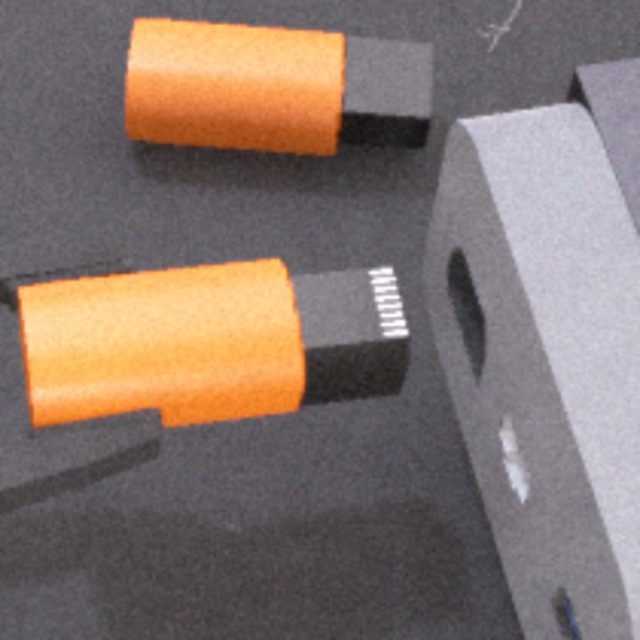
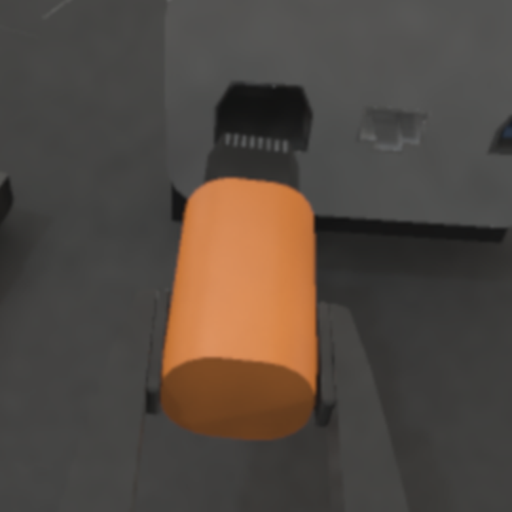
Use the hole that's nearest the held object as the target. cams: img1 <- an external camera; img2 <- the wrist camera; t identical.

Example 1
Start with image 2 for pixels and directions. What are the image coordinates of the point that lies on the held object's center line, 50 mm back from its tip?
(239, 361)
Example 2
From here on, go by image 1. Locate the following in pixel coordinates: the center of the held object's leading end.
(395, 322)
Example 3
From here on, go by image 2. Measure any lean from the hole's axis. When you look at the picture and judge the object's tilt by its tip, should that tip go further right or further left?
The tip should go further left.
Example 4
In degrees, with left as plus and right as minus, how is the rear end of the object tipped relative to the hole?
+1.6°
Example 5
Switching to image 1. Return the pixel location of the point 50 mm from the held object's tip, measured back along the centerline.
(76, 358)
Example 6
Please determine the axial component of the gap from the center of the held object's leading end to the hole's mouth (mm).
10.8 mm
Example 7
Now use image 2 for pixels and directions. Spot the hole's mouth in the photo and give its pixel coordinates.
(263, 117)
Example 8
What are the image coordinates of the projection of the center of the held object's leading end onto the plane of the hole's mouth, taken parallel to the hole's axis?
(253, 132)
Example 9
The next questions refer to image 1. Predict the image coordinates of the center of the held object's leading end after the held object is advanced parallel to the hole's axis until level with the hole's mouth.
(460, 311)
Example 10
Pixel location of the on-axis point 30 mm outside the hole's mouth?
(279, 340)
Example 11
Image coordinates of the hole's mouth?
(467, 308)
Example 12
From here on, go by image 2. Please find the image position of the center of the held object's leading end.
(252, 166)
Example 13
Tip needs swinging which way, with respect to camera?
Toward the camera.
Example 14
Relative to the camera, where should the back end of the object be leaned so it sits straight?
Away from the camera
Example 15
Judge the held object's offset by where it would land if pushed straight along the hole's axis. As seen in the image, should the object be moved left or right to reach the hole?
Right
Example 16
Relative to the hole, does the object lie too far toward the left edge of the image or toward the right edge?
It lies too far toward the left edge.
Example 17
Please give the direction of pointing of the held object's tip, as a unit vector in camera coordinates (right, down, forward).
[0.04, -0.74, 0.67]
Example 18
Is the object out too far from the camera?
Yes
